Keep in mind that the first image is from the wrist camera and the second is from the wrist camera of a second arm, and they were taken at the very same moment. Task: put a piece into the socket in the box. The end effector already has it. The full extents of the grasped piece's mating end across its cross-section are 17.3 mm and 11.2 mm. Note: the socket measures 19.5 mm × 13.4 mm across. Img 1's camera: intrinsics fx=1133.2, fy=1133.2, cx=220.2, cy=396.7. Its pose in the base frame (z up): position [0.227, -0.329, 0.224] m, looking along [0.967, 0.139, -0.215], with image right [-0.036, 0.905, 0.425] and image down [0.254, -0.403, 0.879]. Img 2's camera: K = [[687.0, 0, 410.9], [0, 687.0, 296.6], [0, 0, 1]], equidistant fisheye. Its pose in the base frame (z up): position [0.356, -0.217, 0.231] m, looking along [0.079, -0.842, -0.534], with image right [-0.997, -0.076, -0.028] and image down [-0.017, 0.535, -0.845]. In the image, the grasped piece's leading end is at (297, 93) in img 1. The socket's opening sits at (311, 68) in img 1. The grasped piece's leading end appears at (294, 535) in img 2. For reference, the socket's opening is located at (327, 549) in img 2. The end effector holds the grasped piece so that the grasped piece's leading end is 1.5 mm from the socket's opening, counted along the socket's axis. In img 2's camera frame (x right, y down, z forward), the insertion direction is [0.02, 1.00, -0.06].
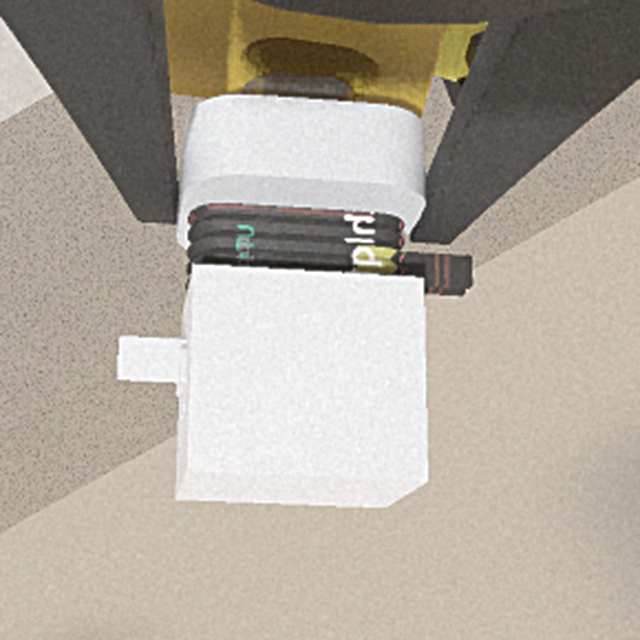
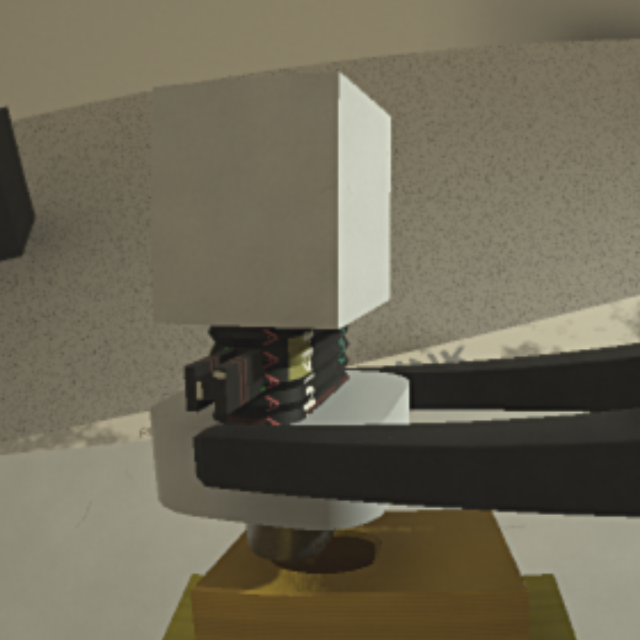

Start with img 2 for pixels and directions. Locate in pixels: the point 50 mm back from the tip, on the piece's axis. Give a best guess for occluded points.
(284, 178)
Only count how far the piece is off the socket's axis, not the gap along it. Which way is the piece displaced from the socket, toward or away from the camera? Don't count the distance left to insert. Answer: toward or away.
away
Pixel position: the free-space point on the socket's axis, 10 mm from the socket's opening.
(324, 481)
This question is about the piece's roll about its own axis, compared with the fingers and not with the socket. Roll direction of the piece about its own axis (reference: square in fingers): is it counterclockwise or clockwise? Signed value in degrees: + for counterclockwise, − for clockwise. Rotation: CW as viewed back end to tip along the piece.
-6
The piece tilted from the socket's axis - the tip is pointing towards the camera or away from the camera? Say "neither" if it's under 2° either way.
away
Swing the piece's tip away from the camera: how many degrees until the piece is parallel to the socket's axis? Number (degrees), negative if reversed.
-9
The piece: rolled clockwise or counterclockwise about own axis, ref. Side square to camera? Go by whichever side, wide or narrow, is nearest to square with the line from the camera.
clockwise
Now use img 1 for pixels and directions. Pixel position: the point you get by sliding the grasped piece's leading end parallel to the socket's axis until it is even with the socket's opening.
(299, 83)
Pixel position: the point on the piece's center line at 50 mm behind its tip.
(294, 417)
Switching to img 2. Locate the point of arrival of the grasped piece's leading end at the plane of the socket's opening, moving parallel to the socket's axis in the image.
(294, 545)
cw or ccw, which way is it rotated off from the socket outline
cw
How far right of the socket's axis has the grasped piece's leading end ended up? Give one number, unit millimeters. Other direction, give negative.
-4.7
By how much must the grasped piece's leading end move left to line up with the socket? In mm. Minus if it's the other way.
-4.7
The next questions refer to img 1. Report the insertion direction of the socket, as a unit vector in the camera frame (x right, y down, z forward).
[0.19, -0.96, 0.22]
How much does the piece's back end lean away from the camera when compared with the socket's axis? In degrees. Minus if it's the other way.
-2
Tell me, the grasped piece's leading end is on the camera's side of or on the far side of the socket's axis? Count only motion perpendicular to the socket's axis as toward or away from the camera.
far side
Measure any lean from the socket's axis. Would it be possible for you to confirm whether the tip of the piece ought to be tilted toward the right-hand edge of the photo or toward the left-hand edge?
It ought to be tilted toward the right-hand edge.
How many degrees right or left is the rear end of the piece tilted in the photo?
9° right.
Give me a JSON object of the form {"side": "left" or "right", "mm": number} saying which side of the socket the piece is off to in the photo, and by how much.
{"side": "left", "mm": 1.4}
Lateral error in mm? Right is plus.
-1.4 mm
